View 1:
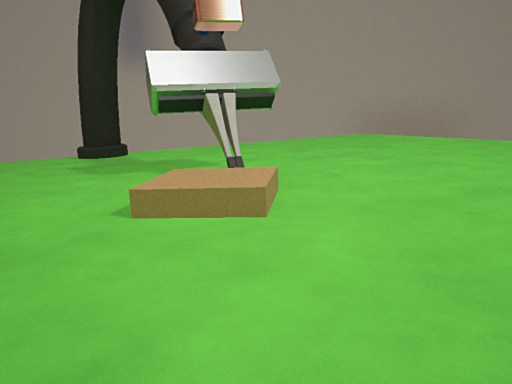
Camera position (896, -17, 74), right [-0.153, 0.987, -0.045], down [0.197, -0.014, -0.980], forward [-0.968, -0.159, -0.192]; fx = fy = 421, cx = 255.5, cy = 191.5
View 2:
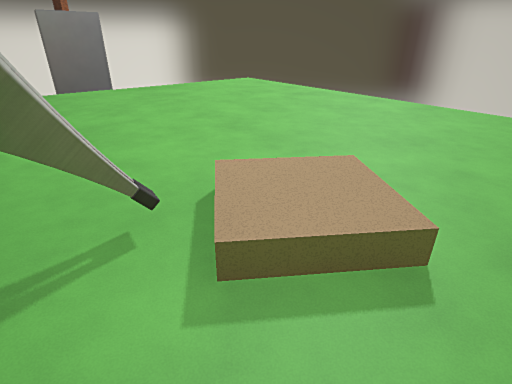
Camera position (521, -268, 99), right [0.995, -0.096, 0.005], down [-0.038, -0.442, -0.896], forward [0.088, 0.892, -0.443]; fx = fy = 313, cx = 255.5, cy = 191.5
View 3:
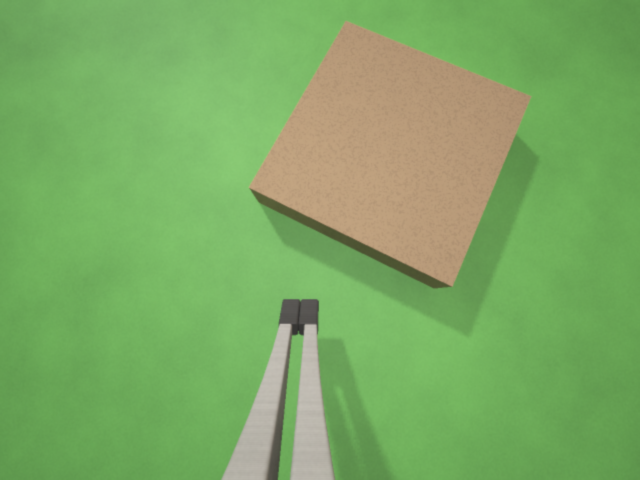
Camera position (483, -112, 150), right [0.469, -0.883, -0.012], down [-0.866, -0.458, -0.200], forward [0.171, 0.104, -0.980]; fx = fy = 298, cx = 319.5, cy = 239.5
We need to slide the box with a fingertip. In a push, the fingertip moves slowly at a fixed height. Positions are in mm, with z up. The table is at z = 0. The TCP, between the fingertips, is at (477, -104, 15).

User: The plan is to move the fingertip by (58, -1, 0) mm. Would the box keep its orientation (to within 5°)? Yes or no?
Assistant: Yes
